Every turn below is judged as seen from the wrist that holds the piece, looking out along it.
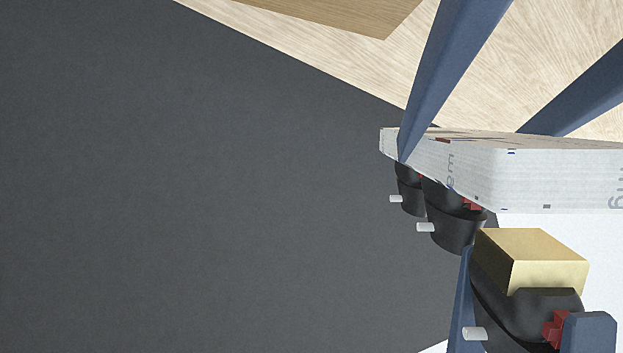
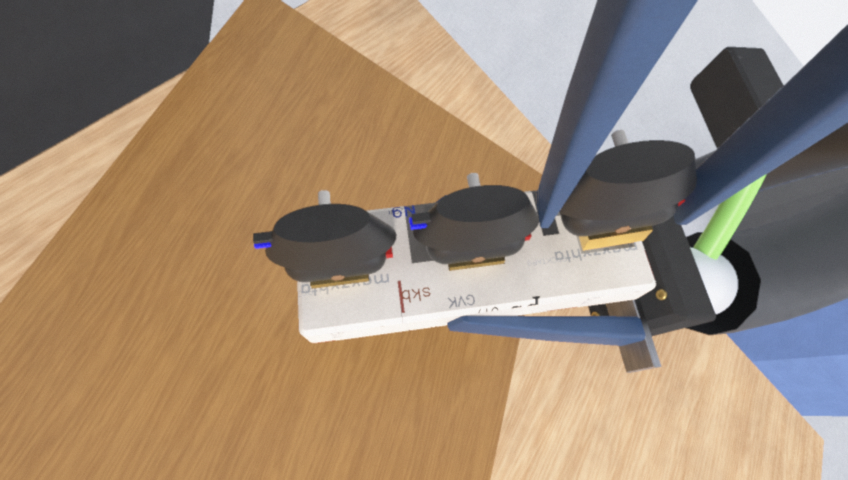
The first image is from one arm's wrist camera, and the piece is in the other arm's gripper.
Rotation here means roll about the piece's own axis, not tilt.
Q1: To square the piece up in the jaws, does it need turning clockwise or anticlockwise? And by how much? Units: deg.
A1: clockwise, 6 degrees
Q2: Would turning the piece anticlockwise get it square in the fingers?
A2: no
